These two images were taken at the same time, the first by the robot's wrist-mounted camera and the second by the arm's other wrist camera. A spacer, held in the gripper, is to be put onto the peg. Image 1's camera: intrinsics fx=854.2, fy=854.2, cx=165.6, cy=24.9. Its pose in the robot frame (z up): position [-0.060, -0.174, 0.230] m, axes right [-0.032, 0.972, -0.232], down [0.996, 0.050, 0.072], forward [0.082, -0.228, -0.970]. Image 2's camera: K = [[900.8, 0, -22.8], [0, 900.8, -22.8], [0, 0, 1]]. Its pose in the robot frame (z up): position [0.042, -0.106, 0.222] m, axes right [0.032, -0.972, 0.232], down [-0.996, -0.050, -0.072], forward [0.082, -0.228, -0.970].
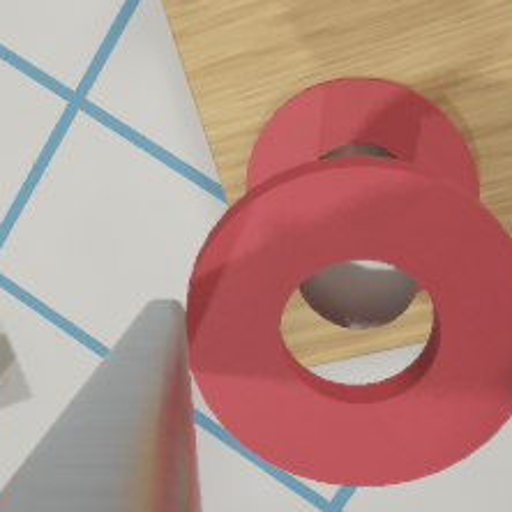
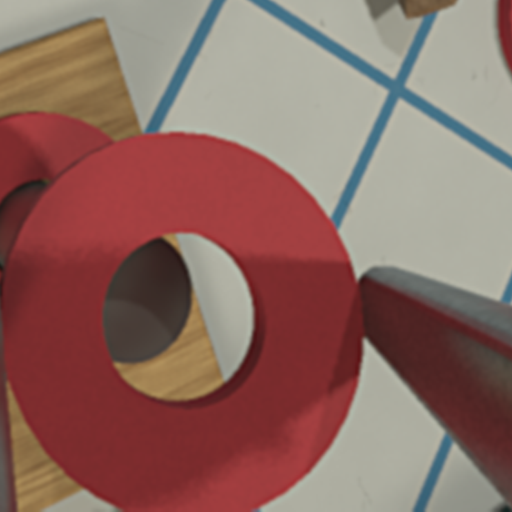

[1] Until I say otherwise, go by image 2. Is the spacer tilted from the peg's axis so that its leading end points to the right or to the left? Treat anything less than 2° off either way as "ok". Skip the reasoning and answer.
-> right

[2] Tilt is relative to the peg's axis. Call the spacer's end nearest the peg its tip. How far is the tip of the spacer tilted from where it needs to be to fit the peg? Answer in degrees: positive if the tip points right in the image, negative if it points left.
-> +9°

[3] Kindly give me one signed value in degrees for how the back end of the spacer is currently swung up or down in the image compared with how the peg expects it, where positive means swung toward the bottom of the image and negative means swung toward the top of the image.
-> -7°

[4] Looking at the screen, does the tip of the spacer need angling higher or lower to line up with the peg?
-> Higher

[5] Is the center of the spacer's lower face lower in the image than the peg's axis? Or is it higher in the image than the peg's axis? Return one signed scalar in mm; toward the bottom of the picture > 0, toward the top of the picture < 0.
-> -1.9
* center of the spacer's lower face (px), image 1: (355, 315)
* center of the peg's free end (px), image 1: (355, 269)
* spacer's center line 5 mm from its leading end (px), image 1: (359, 332)
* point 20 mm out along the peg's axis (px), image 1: (353, 310)
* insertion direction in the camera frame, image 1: [0.23, -0.07, 0.97]
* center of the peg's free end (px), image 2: (132, 296)
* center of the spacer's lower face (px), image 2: (174, 313)
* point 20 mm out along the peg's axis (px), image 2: (183, 330)
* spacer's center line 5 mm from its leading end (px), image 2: (183, 319)
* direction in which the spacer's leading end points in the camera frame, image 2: [-0.08, 0.20, 0.98]
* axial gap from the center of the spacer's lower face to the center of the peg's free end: 17.5 mm
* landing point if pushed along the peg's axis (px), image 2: (131, 285)
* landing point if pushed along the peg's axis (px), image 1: (356, 278)
